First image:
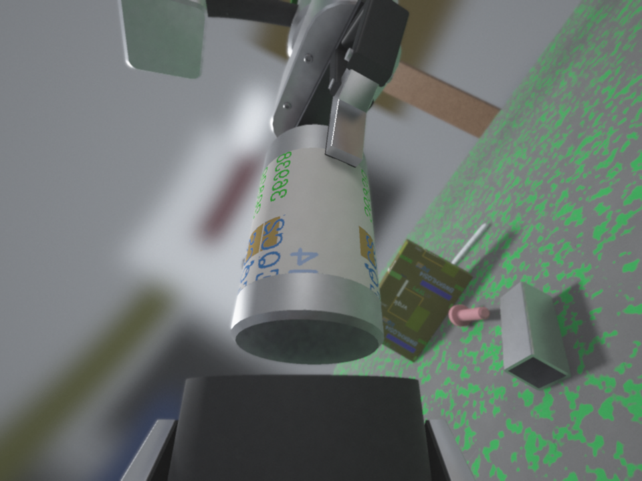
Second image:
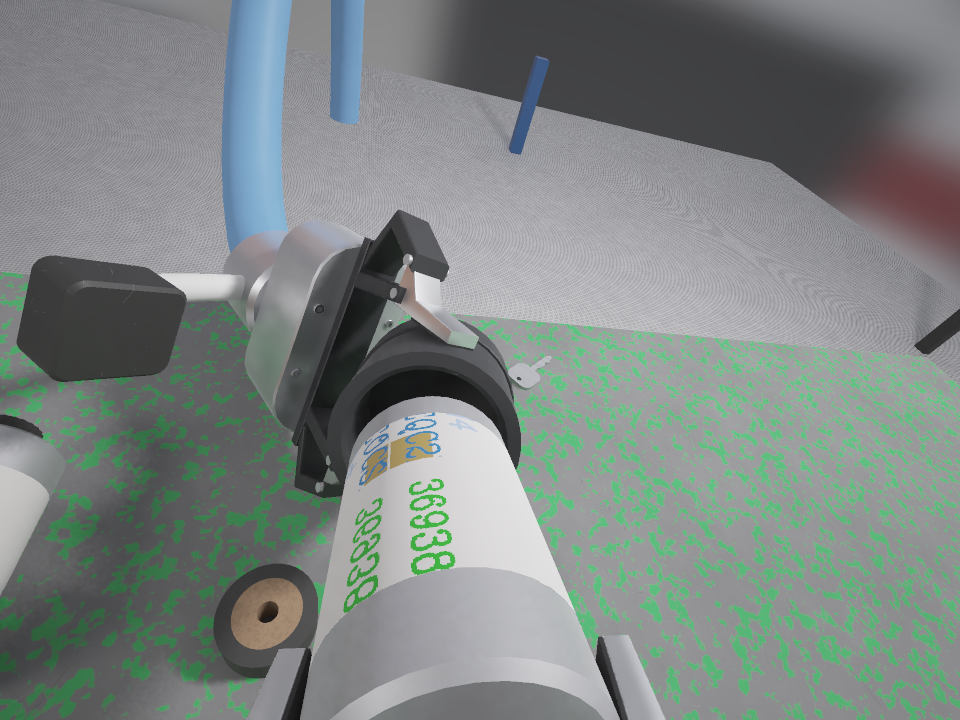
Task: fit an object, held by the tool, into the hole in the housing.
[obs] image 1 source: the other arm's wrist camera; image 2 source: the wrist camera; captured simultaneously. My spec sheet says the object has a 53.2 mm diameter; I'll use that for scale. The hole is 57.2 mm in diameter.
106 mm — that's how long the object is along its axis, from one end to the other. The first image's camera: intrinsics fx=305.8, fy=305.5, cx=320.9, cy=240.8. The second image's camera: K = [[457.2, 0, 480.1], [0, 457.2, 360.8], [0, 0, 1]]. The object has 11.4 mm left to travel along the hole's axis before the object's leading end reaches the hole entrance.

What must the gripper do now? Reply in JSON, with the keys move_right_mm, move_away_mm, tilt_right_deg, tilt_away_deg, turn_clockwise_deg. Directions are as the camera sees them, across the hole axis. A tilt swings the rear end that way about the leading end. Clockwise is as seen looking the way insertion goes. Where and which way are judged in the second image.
{"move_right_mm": -2.8, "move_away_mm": -1.3, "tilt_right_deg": -8, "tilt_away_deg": -3, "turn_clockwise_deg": 0}
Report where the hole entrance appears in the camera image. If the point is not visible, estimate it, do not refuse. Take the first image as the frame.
(304, 381)
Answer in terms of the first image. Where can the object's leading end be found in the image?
(307, 346)
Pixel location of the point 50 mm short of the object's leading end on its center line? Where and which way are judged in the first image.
(312, 232)
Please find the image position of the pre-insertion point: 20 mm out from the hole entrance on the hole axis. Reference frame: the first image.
(305, 319)
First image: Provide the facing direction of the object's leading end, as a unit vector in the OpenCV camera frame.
[-0.02, 0.81, -0.59]
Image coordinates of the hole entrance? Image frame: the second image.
(424, 445)
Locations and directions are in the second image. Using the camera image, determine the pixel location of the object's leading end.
(429, 464)
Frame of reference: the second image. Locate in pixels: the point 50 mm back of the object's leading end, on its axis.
(441, 576)
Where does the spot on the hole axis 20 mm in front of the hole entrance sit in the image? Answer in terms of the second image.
(419, 472)
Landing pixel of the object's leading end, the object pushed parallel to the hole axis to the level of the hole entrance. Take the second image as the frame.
(431, 449)
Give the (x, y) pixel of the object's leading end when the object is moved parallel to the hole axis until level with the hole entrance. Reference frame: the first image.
(306, 382)
